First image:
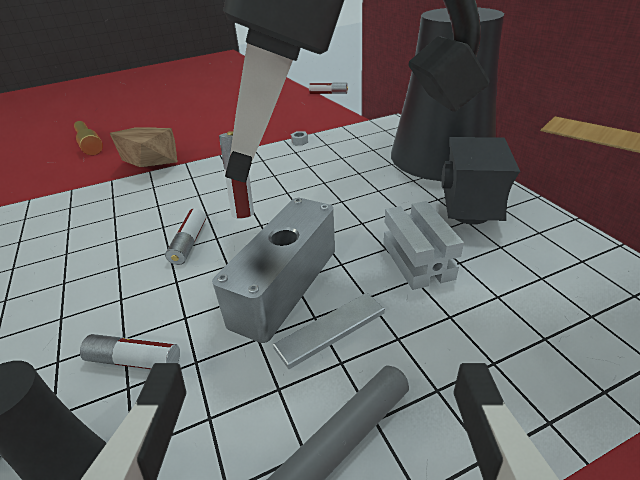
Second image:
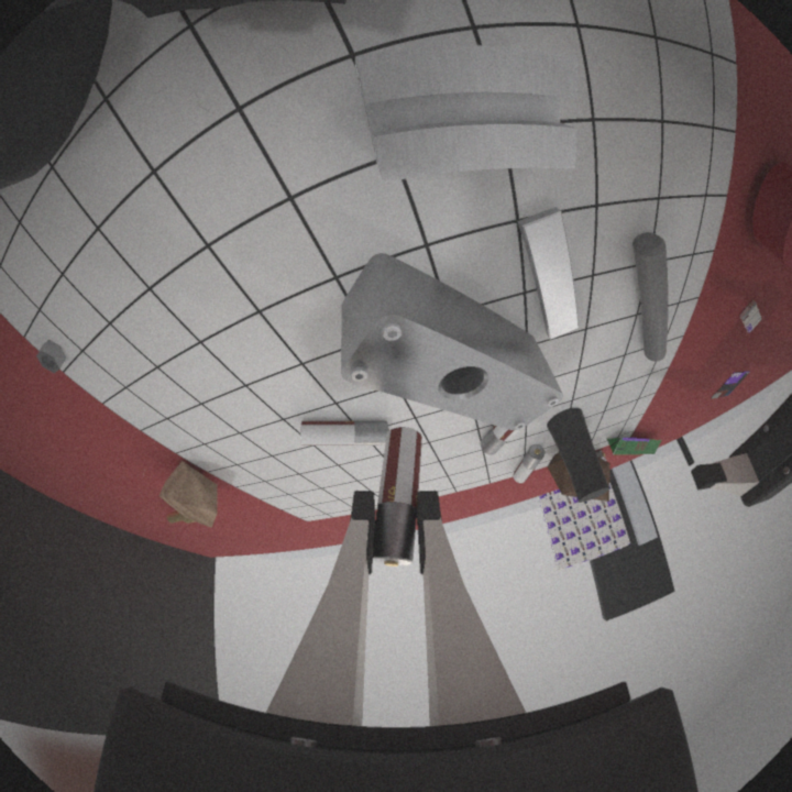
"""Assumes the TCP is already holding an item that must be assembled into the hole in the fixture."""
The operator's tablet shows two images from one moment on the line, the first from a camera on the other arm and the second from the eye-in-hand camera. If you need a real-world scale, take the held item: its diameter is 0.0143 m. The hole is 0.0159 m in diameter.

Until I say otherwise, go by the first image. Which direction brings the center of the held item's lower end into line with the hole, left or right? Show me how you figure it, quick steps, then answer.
Leading end at [242, 214], hole at [283, 236]
Gap along the axis ≈ 4.2 mm
Pushed straight in, it lands at [243, 219]
Its miss has a component of 36.5 px left
Scale that way ≈ 1.63 px/mm
Offset = 36.5 / 1.63 = 22.4 mm
Final answer: Right

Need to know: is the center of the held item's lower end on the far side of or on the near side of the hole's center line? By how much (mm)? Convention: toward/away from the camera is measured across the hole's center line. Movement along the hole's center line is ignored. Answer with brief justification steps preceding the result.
The first image: leading end at [242, 214], hole at [283, 236]
The second image: leading end at [404, 436], hole at [463, 383]
Let g be the gap along the axis, d the offset away from the first image's camera, and s the offset to the right in the first image
s ≈ -22.4 mm
In the first image it looks 16.9 mm out along the axis: 0.8 g + 0.6 d + 0.03 s = 16.9
In the second image it looks -28.4 mm across the axis (right is positive): -0.97 d + 0.23 s = -28.4
Solving: g = 4.0 mm, d = 24.0 mm
Final answer: Far side, 24.0 mm

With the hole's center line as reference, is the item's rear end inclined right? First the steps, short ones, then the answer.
Leading end at [242, 214]
50 mm back along its center line: [231, 134]
If it were straight, that would be at [227, 140]
The difference has a component of 4.2 px right
At about 1.79 px/mm, that's 4.2 / 1.79 = 2.3 mm
Its rear end leans asin(2.3 / 50) = 3° that way, so its leading end points left
Final answer: Yes

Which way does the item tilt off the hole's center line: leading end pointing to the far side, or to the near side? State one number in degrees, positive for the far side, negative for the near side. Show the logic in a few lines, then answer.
Leading end at [242, 214]
50 mm back along its center line: [231, 134]
If it were straight, that would be at [227, 140]
The difference has a component of 7.1 px to the far side
At about 0.7 px/mm, that's 7.1 / 0.7 = 10.1 mm
Its rear end leans asin(10.1 / 50) = 12° that way, so its leading end points to the near side
Final answer: -12

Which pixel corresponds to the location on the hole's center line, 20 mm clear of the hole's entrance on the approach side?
[280, 208]

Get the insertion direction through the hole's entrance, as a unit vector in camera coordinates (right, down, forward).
[0.05, 0.79, 0.61]

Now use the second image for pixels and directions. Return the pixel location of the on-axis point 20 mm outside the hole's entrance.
[477, 432]

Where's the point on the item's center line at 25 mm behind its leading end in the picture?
[398, 494]

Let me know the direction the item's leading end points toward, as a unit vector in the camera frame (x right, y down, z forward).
[0.10, -0.78, 0.62]

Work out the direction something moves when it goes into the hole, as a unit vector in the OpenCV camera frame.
[-0.11, -0.79, 0.60]

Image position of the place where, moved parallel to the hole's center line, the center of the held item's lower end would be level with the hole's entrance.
[403, 427]

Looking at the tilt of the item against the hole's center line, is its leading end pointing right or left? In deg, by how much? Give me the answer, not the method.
Right, 11 deg

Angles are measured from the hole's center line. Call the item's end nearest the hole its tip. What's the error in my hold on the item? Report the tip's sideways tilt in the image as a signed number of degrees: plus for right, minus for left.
11°
